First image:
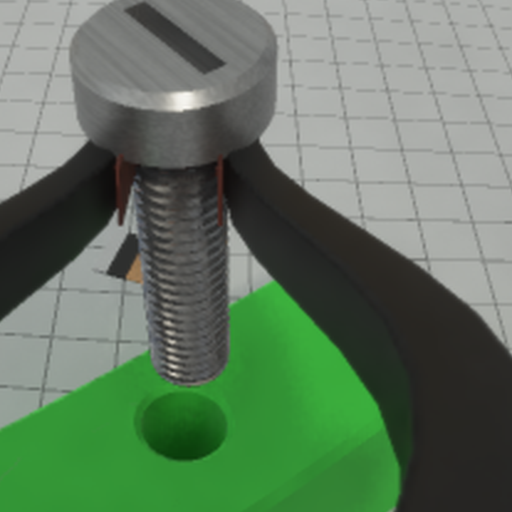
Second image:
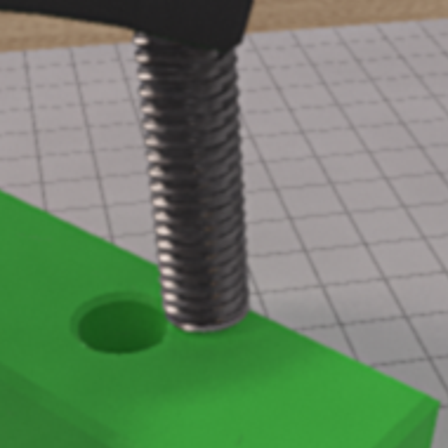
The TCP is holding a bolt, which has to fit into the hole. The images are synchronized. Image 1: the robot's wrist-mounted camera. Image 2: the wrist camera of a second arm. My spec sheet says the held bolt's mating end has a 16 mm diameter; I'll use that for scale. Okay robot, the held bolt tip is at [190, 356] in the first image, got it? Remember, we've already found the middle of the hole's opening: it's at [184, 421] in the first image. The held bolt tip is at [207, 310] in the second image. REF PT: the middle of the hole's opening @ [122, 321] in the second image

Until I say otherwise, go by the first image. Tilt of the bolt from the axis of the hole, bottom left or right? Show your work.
Bottom at [190, 356]
50 mm back along its center line: [179, 167]
If it were straight, that would be at [200, 157]
The difference has a component of 20.8 px left
At about 6.2 px/mm, that's 20.8 / 6.2 = 3.4 mm
Its upper end leans asin(3.4 / 50) = 4° that way, so its bottom points right
Answer: Right

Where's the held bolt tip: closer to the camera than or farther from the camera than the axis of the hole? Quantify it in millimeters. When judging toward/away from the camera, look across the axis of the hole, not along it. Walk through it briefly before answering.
The first image: bottom at [190, 356], hole at [184, 421]
The second image: bottom at [207, 310], hole at [122, 321]
Let g be the gap along the axis, d the offset away from the first image's camera, and s the offset to the right in the first image
s ≈ 0.5 mm
In the first image it looks 12.8 mm out along the axis: 0.59 g + 0.81 d = 12.8
In the second image it looks 0.9 mm out along the axis: 0.81 g + 0.04 d - 0.59 s = 0.9
Solving: g = 0.7 mm, d = 15.3 mm
Answer: 15.3 mm farther

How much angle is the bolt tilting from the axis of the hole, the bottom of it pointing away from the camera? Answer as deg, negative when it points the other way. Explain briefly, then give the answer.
Bottom at [190, 356]
50 mm back along its center line: [179, 167]
If it were straight, that would be at [200, 157]
The difference has a component of 10.6 px closer to the camera
At about 3.88 px/mm, that's 10.6 / 3.88 = 2.7 mm
Its upper end leans asin(2.7 / 50) = 3° that way, so its bottom points farther from the camera
Answer: 3

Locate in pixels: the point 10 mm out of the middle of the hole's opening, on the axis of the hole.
[185, 388]

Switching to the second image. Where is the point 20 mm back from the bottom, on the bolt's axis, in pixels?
[198, 208]

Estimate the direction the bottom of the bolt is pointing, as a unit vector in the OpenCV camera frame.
[0.07, 0.76, 0.65]

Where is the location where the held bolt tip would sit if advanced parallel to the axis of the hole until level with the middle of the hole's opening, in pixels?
[207, 314]

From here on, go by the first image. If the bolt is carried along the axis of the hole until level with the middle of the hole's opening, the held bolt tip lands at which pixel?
[190, 359]

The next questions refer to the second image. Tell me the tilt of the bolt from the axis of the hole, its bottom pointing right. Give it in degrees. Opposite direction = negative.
4

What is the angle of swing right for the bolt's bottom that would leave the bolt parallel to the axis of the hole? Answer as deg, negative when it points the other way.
-4
